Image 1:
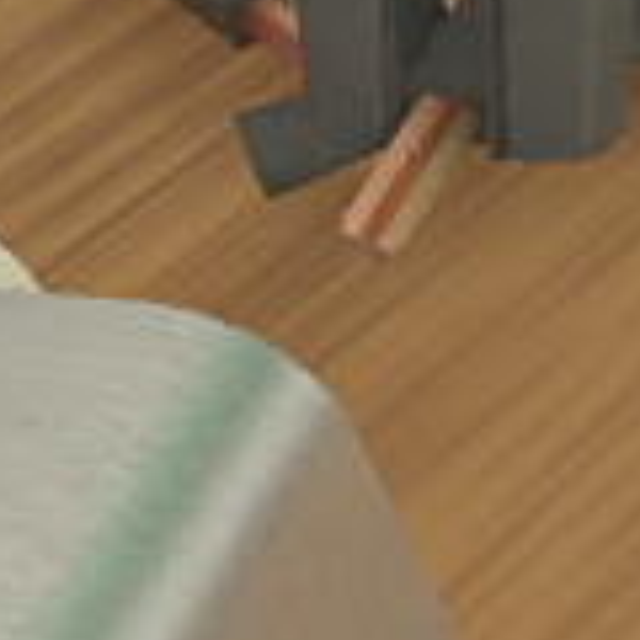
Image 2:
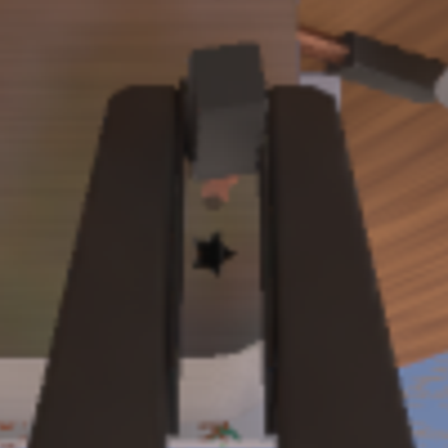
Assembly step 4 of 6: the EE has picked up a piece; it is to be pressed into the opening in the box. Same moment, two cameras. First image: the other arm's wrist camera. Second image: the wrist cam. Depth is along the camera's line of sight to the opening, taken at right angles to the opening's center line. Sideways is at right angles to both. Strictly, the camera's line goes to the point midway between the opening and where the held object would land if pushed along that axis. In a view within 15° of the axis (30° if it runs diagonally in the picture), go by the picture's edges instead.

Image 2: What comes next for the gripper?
Roll the piece 8.5° clockwise, as seen from its back end. Move the piece 0.6 mm left and 2.5 mm down in the image. Then push it straight in.
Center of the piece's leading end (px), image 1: (366, 247)
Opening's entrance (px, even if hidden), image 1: (218, 421)
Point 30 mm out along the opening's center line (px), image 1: (422, 95)
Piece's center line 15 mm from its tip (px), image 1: (463, 93)
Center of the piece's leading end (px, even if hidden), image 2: (217, 184)
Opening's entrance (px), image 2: (211, 253)
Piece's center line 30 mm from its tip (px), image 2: (226, 93)
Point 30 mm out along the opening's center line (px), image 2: (210, 176)
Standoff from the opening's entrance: 17.9 mm
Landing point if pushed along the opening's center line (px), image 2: (217, 229)
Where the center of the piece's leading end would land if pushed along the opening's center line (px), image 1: (242, 450)

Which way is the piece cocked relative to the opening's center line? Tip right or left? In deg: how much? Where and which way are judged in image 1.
Left, 0.7°
